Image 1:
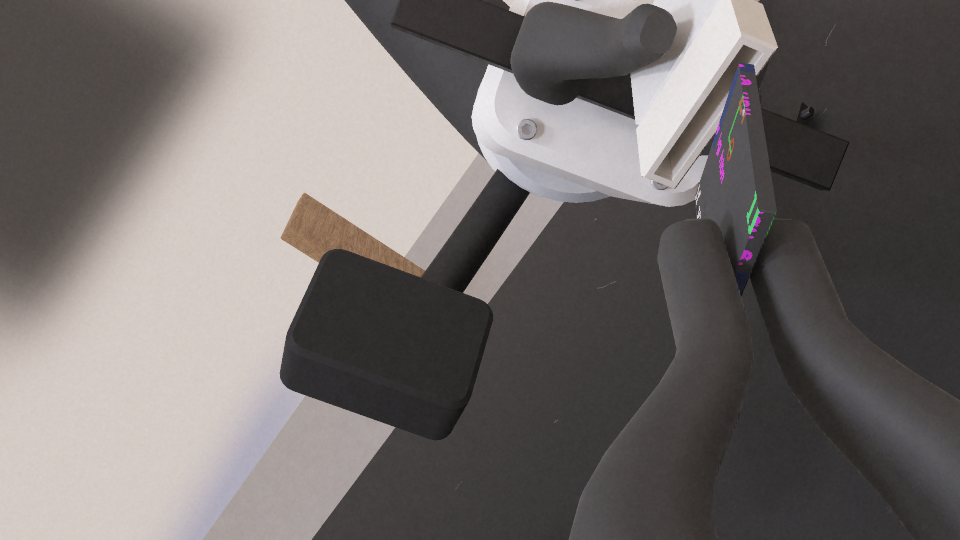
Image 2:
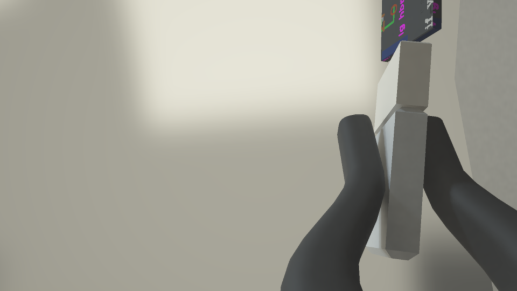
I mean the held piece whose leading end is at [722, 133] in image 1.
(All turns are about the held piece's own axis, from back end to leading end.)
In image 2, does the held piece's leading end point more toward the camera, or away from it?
Toward
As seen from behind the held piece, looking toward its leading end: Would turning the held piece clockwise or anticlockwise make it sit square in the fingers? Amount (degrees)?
5° anticlockwise
